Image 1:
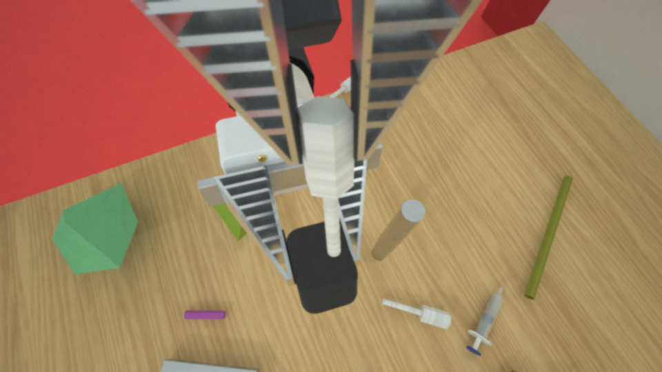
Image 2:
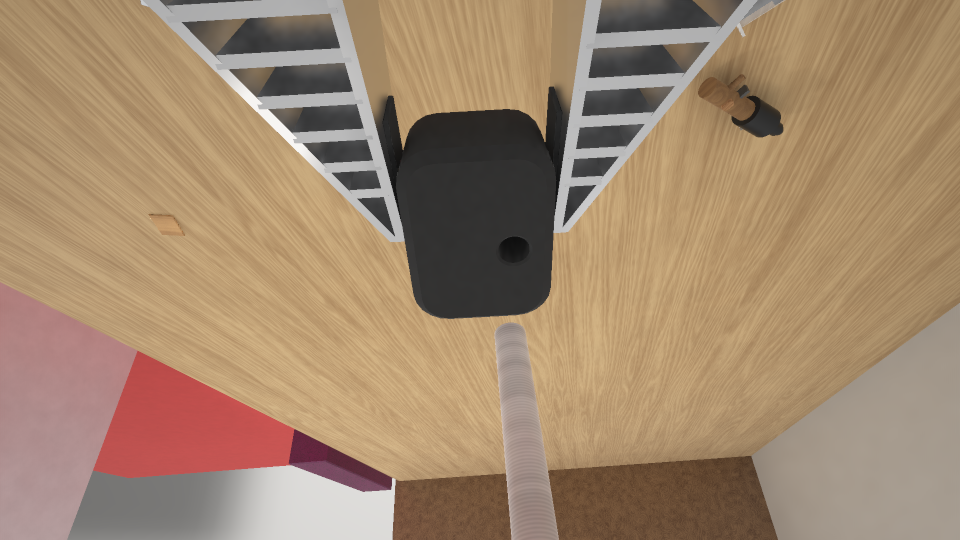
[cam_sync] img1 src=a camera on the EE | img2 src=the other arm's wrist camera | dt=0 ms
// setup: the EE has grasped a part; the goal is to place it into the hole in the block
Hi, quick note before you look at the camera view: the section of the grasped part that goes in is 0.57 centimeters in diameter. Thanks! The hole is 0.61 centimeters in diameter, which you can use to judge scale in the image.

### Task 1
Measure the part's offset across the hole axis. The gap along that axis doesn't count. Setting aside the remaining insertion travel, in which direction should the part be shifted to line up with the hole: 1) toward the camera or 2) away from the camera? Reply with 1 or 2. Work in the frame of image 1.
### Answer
2
